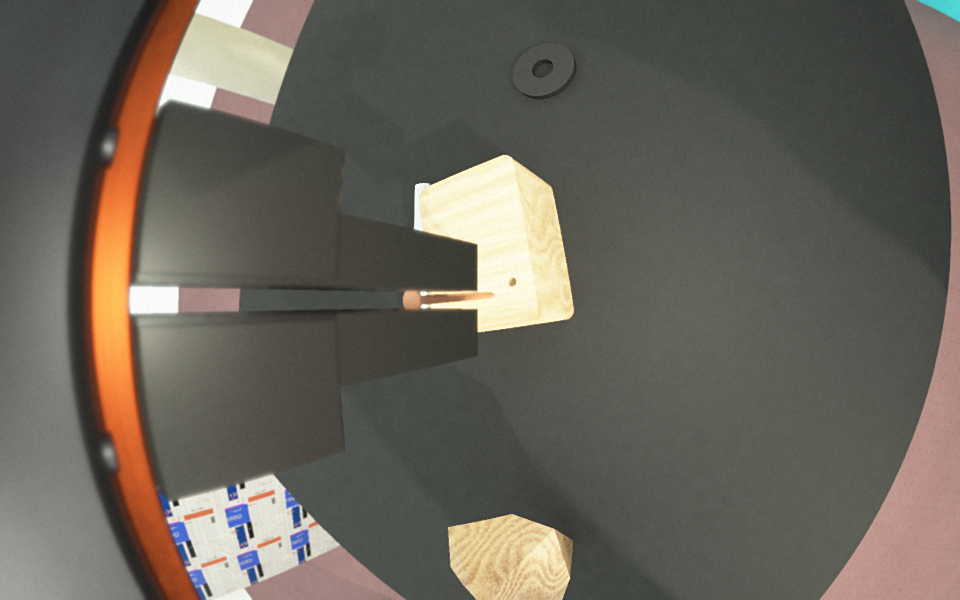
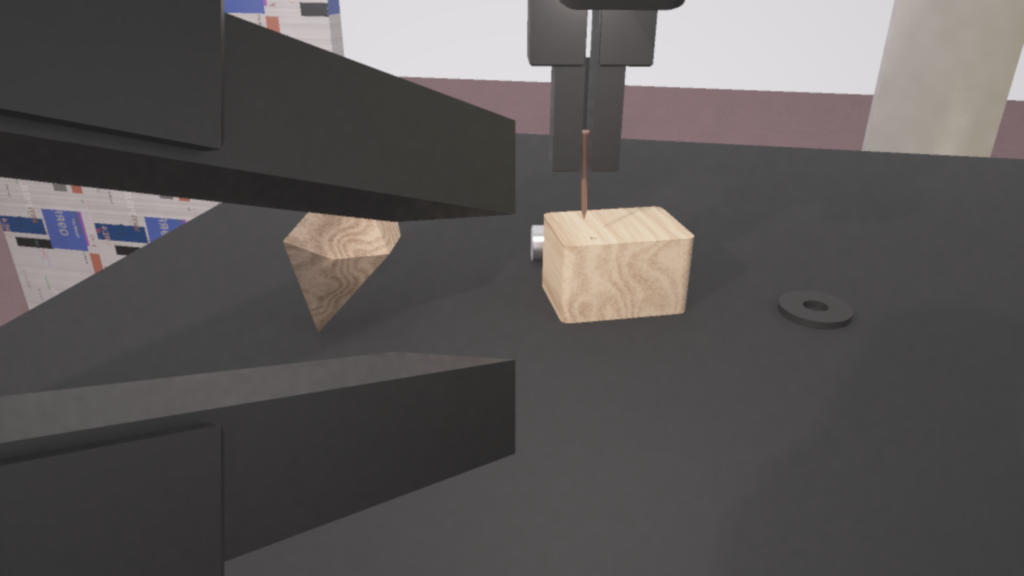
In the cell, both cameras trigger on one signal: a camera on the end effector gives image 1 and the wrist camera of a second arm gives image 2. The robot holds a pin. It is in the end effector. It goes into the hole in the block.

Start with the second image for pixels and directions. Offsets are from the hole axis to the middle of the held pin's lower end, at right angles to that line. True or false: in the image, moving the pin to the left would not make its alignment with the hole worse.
False
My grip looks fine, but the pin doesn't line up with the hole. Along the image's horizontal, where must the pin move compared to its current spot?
To the right of it.
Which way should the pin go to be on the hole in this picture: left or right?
right
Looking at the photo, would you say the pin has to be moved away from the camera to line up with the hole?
No
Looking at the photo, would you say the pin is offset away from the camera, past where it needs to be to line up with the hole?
Yes
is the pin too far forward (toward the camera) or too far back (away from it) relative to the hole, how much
too far back, 1.2 mm
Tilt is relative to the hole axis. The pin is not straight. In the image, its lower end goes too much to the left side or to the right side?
right
